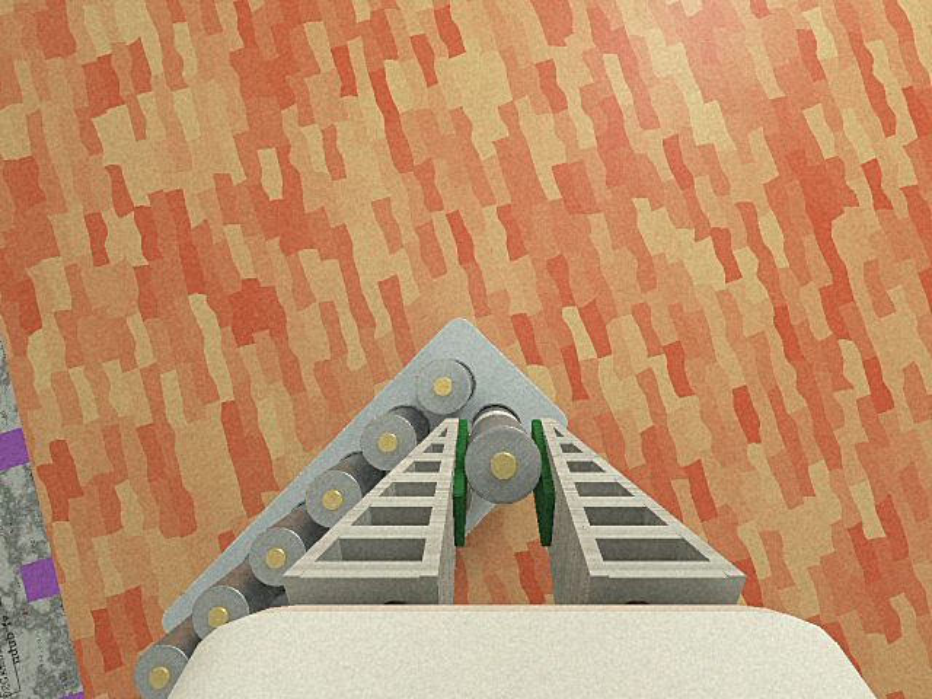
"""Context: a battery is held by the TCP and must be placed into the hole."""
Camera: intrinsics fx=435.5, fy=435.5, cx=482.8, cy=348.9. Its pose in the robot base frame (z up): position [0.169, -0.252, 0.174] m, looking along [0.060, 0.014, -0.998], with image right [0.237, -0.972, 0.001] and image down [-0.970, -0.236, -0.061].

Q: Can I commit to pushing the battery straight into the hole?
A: Yes. It's lined up and straight, so slide it straight in.
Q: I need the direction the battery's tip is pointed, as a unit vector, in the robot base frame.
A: [0.00, 0.00, -1.00]
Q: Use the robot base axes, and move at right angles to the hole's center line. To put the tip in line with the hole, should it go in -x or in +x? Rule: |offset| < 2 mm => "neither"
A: neither
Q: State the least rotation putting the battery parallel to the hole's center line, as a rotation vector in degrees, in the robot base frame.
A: [0, 0, 0]
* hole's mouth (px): (495, 429)
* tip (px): (495, 430)
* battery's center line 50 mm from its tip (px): (500, 454)
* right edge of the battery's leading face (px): (518, 430)
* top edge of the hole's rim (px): (495, 405)
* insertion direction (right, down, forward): [0.00, 0.06, 1.00]
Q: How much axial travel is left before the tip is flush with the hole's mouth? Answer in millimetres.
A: Can't tell exactly when looking along the axis: roughly 0 to 13 mm. A look from the side would settle it.
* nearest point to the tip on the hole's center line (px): (496, 430)
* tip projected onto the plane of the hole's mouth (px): (494, 429)
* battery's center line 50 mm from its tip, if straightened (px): (500, 454)
